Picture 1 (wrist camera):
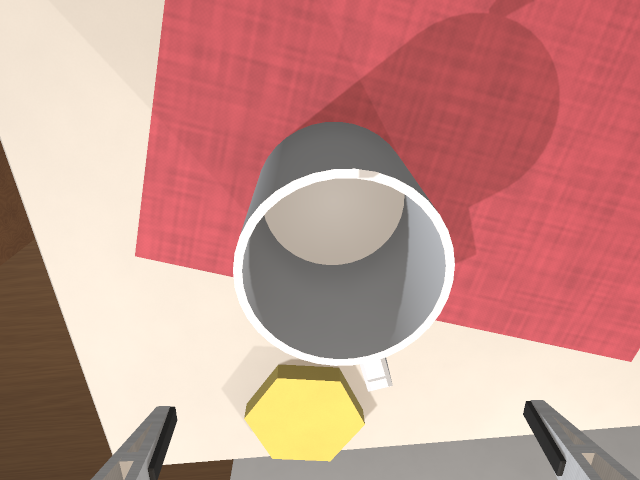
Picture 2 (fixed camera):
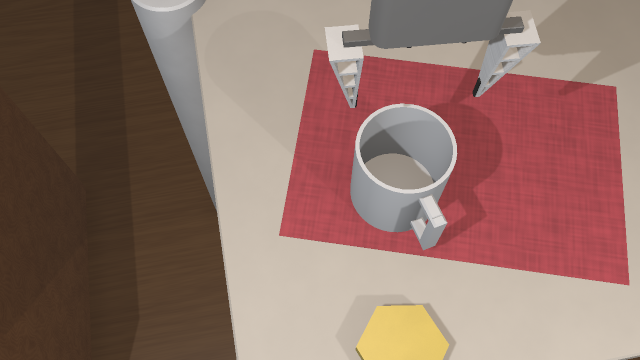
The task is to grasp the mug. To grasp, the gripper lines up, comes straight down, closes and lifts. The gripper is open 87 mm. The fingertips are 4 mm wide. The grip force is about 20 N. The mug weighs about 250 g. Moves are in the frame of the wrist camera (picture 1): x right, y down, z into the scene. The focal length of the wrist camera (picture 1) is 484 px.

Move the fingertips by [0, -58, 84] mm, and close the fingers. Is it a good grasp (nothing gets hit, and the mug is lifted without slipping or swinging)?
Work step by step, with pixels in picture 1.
Open fingertips: [236, 204] and [442, 202]
Their height above the table: 65 mm
Way in: clear.
The fingers overlap it by 27 mm from their tips.
Width at the pads: 77 mm
Once gripped, the pads press on it about 10° from head-on.
Weight: about 250 g
Center of mass: [339, 235], 28 mm horizontally from the middle of where it's gripped
The pads can hold that.
Answer: Yes.
